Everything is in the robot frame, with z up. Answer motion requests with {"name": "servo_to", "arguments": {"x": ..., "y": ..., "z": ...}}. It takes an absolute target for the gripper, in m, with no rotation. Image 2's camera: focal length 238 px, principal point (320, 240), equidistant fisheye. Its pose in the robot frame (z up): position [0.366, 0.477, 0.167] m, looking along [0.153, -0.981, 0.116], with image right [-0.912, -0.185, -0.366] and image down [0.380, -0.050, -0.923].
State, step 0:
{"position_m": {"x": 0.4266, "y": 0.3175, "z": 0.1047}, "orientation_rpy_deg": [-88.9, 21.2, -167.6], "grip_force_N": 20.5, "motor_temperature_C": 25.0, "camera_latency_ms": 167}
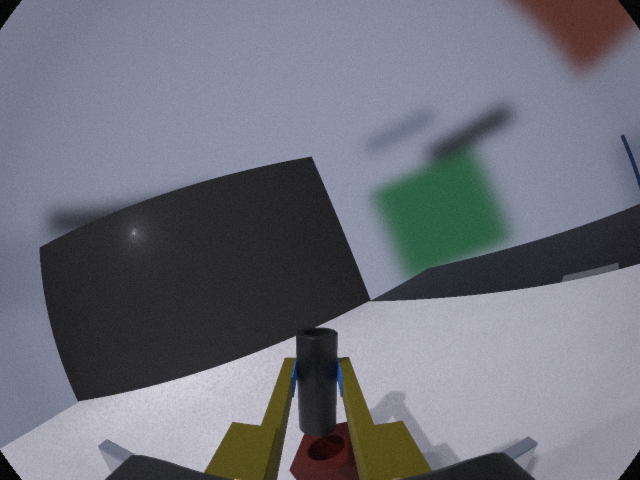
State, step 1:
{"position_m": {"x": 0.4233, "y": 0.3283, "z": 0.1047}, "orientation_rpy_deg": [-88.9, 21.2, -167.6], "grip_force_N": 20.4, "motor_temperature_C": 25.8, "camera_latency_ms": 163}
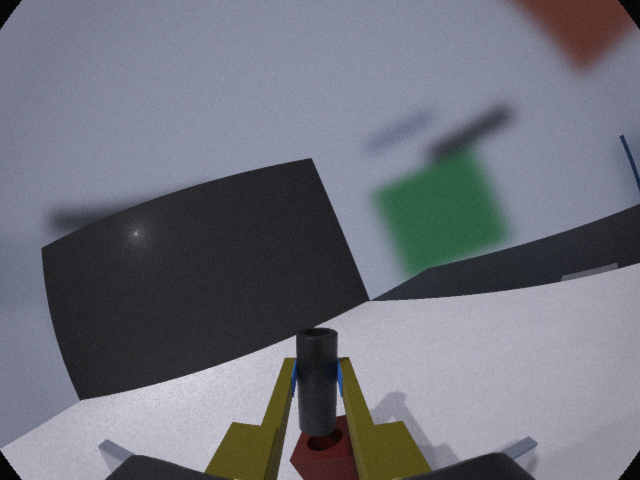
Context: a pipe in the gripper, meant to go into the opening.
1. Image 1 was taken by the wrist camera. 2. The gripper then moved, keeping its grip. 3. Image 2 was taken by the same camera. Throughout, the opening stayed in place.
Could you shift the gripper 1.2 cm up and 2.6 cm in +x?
{"name": "servo_to", "arguments": {"x": 0.4493, "y": 0.3283, "z": 0.1167}}
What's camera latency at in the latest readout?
163 ms
